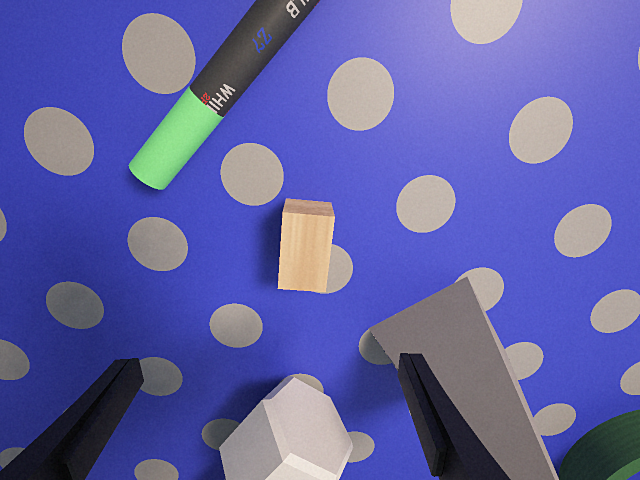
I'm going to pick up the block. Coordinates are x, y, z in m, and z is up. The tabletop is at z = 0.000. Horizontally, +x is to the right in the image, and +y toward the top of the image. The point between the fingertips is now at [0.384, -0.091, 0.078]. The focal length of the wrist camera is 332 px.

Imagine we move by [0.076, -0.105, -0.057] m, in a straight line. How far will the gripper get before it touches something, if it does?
About 0.055 m

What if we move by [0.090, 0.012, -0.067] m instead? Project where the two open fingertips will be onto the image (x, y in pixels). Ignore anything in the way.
[409, 234] and [558, 233]

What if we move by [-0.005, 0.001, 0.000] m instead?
[122, 367] and [379, 362]

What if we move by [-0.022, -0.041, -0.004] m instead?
[104, 462] and [318, 456]

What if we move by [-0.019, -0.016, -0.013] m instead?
[111, 380] and [327, 375]

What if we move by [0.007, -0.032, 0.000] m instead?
[186, 452] and [412, 446]

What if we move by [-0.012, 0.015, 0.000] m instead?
[83, 323] and [357, 319]

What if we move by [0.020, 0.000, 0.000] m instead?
[216, 367] and [468, 362]
